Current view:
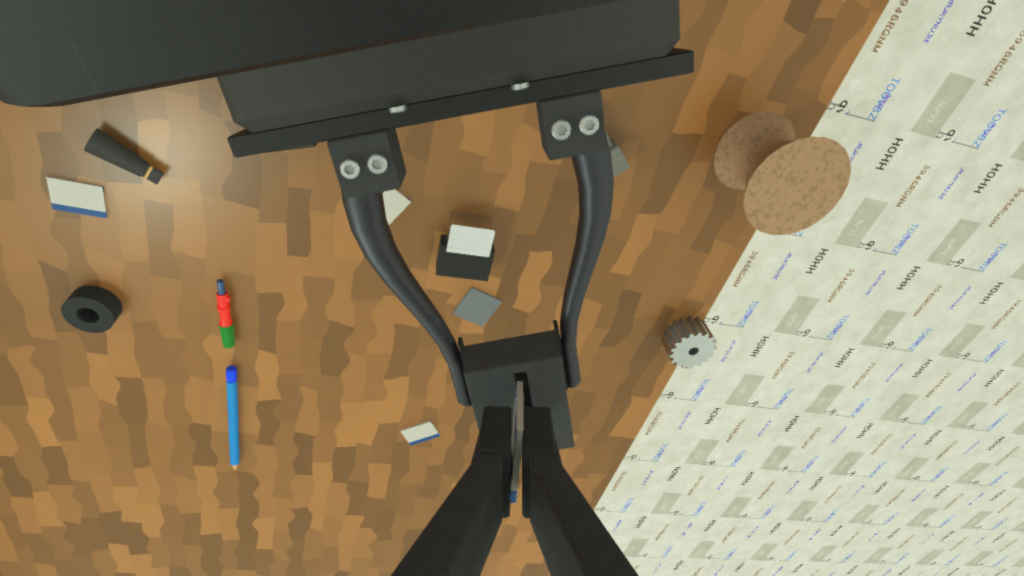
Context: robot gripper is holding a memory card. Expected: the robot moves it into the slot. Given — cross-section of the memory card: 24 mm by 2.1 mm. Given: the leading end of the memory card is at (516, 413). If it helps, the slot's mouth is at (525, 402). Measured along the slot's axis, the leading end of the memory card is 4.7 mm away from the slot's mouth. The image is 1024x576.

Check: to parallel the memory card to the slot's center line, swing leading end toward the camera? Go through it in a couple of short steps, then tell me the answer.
If it were straight, the memory card would be seen about 42° from end-on
It's seen about 28° from end-on
Its back end leans 42 - 28 = 14° toward the camera, so its leading end points away from the camera
Final answer: yes

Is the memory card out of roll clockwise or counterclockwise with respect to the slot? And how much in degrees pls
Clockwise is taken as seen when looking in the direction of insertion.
15° clockwise

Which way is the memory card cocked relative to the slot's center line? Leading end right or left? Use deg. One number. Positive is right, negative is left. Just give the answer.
+3

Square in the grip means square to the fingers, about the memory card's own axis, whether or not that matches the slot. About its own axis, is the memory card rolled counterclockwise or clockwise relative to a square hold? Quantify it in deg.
4° clockwise

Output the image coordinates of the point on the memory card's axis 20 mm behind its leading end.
(516, 444)

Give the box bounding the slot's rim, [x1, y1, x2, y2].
[513, 371, 537, 430]

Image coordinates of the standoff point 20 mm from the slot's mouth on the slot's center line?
(531, 444)

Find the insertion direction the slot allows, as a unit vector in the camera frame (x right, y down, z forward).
[-0.07, -0.49, 0.87]

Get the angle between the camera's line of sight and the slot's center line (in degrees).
41

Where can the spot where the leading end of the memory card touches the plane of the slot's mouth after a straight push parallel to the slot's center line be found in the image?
(515, 404)

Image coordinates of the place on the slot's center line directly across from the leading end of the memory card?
(527, 411)
